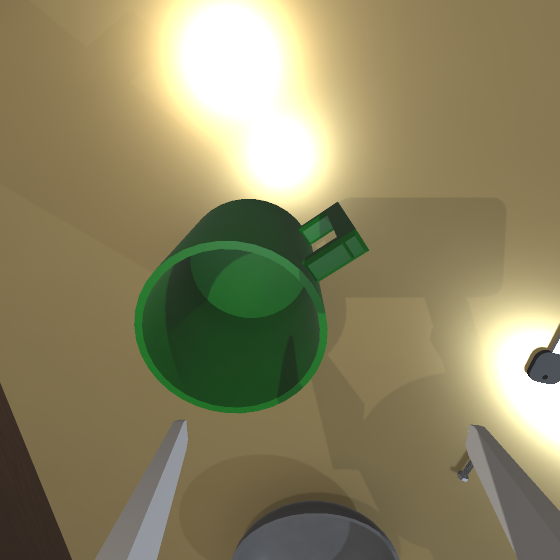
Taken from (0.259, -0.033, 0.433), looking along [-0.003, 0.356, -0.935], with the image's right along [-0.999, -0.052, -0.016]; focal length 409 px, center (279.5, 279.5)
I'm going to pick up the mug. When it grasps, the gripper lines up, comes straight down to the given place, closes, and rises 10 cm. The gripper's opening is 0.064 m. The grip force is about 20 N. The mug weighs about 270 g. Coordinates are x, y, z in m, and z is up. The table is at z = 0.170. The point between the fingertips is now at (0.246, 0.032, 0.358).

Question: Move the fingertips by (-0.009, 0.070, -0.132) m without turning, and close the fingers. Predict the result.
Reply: A finger hits the mug on the way in.

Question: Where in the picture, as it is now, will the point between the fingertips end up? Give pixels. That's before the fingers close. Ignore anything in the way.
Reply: (310, 370)

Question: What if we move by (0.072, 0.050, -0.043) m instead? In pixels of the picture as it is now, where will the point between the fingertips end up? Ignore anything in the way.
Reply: (109, 449)

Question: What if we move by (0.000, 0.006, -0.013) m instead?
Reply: (321, 415)

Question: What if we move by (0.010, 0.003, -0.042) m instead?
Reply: (285, 347)

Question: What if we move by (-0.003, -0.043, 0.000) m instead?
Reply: (363, 251)
